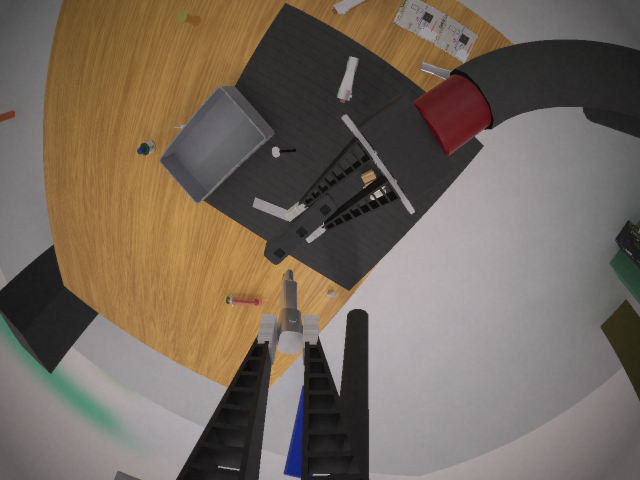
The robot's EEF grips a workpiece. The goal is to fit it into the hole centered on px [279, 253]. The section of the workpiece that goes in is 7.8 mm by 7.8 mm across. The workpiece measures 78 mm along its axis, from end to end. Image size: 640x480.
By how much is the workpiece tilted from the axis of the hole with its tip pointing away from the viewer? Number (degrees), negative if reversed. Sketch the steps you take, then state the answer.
Tip at (287,278)
50 mm back along its center line: (289,314)
If it were straight, that would be at (286,316)
The difference has a component of 2.3 px toward the viewer
At about 1.25 px/mm, that's 2.3 / 1.25 = 1.8 mm
Its back end leans asin(1.8 / 50) = 2° that way, so its tip points away from the viewer
Final answer: 2
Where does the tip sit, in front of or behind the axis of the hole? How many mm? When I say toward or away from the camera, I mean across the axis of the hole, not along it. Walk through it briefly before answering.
Tip at (287,278), hole at (279,253)
Gap along the axis ≈ 67.5 mm
Pushed straight in, it lands at (288,245)
Its miss has a component of 8.2 px toward the viewer
Scale that way ≈ 0.9 px/mm
Offset = 8.2 / 0.9 = 9.1 mm
Final answer: in front, 9.1 mm
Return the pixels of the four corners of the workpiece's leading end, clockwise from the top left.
(283,273), (293,274), (291,283), (281,281)
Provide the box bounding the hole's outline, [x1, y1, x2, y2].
[273, 247, 285, 258]
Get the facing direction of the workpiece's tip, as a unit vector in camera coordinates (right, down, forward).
[-0.10, -0.31, 0.95]
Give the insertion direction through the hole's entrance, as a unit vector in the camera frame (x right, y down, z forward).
[-0.07, -0.34, 0.94]
